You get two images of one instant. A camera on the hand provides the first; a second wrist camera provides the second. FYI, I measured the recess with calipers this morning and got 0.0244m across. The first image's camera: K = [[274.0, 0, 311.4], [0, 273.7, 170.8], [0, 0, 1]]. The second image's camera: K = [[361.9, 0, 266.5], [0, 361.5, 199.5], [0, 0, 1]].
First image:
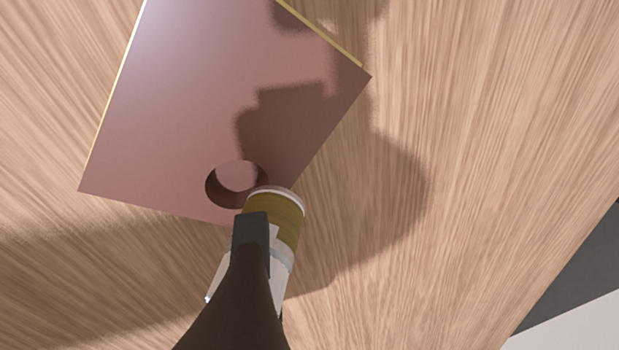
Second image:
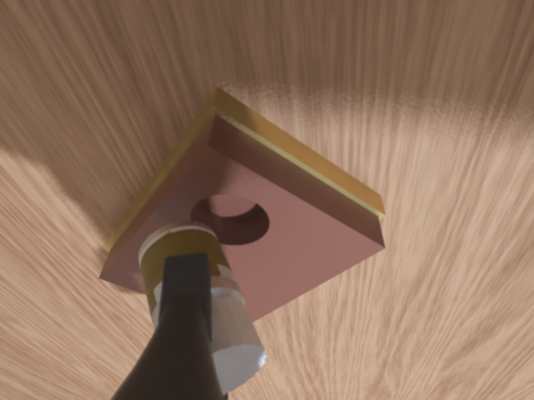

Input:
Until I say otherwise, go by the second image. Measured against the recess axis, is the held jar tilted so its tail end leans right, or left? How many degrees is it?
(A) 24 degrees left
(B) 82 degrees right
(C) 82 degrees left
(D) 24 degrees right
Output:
D
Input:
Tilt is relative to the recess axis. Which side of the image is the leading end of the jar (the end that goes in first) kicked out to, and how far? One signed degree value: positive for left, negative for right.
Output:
24°
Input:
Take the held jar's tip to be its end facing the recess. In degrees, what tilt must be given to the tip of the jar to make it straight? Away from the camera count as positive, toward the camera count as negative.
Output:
-12°
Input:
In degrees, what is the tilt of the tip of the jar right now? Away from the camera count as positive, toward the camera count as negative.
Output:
+12°
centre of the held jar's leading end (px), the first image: [277, 202]
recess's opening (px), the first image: [238, 186]
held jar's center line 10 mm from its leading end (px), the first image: [270, 223]
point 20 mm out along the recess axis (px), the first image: [242, 223]
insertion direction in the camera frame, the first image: [-0.29, -0.57, 0.77]
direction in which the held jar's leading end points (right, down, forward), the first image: [0.16, -0.67, 0.73]
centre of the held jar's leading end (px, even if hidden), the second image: [177, 245]
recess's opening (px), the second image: [230, 221]
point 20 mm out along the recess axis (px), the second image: [221, 279]
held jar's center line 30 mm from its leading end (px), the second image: [208, 338]
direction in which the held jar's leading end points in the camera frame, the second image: [-0.40, -0.60, 0.69]
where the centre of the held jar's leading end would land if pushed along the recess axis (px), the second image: [185, 215]
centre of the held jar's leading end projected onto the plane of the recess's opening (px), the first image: [272, 183]
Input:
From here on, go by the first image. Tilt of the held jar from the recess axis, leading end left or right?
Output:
right
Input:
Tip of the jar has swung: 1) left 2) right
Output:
2
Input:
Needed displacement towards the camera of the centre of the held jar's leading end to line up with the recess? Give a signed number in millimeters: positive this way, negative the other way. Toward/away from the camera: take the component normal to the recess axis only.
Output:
2.5
